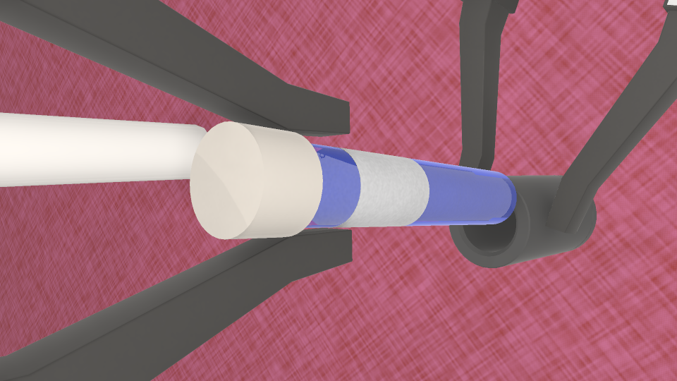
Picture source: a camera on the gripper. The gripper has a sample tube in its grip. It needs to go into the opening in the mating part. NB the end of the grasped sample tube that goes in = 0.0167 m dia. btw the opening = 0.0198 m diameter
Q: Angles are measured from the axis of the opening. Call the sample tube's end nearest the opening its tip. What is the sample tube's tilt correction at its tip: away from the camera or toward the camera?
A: The tip needs 6° toward the camera.

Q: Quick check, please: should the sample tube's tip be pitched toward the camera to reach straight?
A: Yes

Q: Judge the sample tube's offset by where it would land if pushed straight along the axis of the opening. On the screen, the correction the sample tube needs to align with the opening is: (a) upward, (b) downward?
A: (b) downward

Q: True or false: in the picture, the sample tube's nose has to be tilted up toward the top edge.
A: True

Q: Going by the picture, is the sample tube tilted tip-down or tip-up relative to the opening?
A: tip-down

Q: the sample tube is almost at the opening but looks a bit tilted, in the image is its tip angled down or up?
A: its tip is angled down.

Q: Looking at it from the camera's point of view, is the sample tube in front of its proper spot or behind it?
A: front

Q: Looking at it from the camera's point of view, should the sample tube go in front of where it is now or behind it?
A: behind

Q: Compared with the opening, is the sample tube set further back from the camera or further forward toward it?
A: Further forward
